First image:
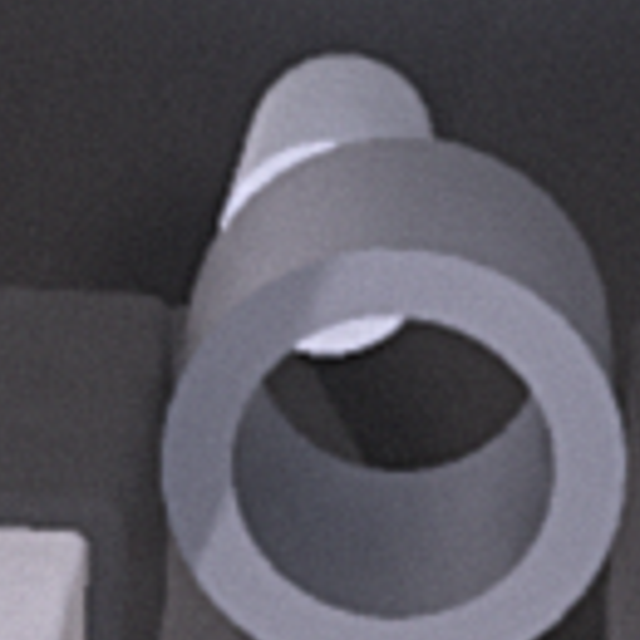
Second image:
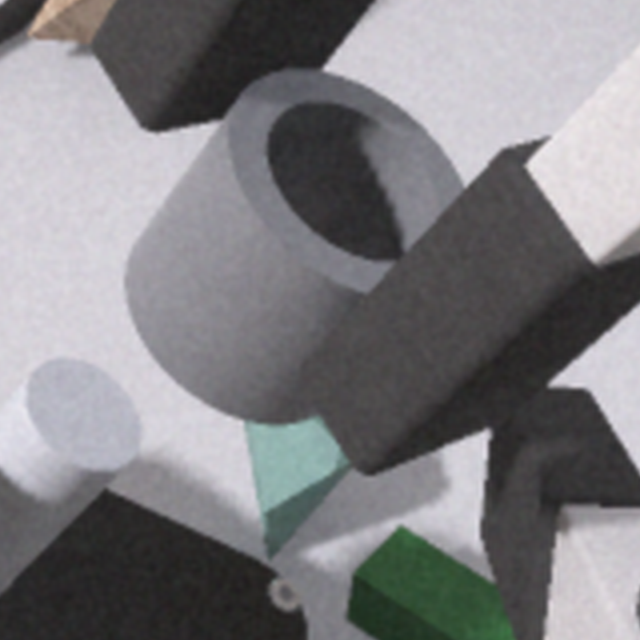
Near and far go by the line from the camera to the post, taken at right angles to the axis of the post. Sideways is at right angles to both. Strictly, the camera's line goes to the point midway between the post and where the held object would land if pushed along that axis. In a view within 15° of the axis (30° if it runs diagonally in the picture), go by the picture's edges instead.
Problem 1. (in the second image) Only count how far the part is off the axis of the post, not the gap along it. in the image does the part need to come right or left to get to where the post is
left
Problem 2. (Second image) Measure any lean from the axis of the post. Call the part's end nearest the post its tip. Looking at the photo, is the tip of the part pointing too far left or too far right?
It's pointing too far right.
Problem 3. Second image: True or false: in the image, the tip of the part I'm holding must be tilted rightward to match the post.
False
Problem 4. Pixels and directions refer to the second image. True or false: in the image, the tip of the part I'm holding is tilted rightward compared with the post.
True
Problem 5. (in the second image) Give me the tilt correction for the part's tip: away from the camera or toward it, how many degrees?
Toward the camera, 6.1°
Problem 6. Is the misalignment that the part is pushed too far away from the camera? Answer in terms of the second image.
No
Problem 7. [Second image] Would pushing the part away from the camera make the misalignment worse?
No
